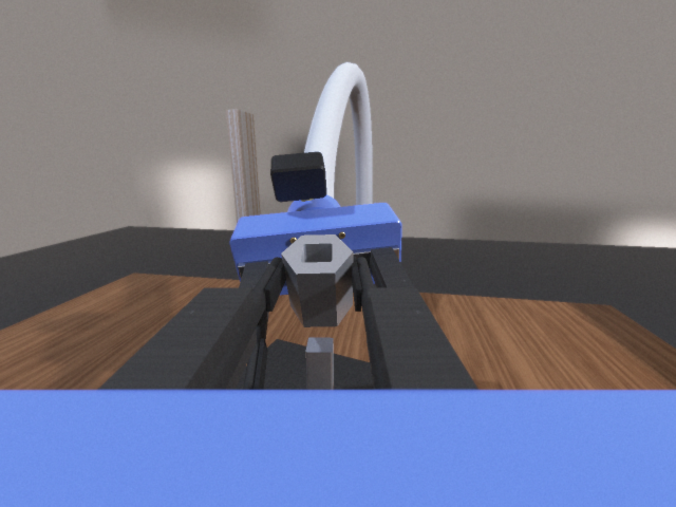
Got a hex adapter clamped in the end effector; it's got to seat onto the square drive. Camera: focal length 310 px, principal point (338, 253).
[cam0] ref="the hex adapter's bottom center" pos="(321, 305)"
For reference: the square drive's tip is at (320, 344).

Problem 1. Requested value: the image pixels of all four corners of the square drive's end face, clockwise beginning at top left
(308, 337), (333, 337), (332, 352), (305, 352)
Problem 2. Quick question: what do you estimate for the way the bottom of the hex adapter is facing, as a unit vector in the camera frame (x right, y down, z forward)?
[0.03, 0.79, 0.62]
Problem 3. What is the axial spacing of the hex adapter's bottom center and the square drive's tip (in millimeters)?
17.0
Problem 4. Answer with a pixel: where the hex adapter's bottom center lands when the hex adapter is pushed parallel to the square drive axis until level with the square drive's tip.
(322, 335)
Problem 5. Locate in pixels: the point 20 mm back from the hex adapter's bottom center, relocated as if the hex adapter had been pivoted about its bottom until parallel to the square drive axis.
(321, 268)
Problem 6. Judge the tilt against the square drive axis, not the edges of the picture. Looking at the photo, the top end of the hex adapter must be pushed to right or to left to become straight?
right
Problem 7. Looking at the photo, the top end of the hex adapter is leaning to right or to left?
left
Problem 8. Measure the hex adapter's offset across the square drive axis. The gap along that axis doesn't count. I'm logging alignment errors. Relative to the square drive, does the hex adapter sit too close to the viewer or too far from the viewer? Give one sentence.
It sits too far from the viewer.
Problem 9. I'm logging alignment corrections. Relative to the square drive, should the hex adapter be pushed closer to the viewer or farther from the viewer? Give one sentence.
It should be pushed closer to the viewer.
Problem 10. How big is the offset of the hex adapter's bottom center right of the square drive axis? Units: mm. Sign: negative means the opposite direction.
1.2
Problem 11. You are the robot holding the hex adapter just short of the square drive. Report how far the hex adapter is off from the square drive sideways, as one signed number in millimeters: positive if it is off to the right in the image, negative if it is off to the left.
+1.2 mm
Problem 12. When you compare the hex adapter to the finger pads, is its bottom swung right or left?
Right
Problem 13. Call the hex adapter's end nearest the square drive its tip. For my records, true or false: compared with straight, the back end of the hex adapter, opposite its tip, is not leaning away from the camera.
True
